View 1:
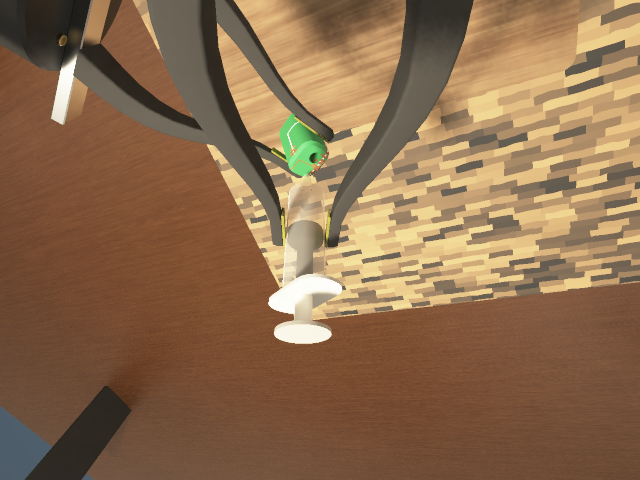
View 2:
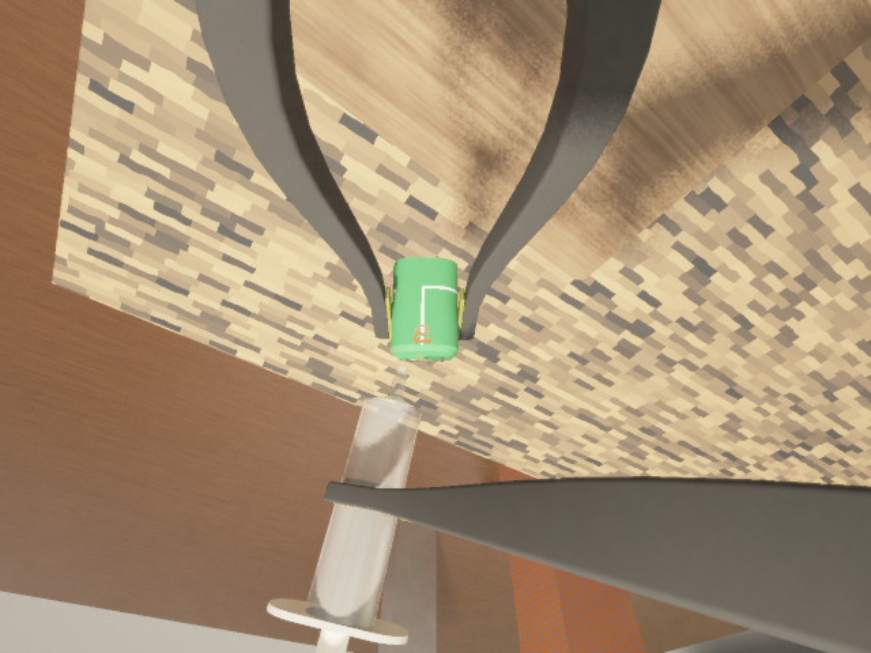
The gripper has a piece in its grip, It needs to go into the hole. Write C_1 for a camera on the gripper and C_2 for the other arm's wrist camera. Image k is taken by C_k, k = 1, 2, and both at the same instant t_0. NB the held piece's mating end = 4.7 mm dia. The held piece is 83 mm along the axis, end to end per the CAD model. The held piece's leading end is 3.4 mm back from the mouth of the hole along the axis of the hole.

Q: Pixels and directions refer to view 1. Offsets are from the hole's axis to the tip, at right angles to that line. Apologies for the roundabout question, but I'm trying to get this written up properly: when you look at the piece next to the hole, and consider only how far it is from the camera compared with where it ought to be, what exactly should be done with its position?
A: Move it closer to the camera

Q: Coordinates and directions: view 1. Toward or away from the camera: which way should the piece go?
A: Toward the camera

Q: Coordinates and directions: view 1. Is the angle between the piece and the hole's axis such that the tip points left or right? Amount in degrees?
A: right, 15 degrees
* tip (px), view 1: [307, 176]
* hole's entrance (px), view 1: [315, 157]
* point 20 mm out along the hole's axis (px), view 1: [325, 183]
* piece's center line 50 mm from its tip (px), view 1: [304, 258]
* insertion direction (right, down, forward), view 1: [-0.25, -0.75, 0.61]
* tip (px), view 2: [402, 368]
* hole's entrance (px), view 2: [434, 357]
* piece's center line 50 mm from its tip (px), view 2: [358, 542]
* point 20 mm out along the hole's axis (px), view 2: [433, 422]
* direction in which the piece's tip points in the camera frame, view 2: [0.20, -0.88, 0.44]
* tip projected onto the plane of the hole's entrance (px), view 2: [403, 358]
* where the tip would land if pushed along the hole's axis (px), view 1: [305, 172]

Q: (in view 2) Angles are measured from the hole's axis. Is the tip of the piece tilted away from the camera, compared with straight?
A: Yes

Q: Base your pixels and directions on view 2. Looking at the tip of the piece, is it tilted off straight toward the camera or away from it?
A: Away
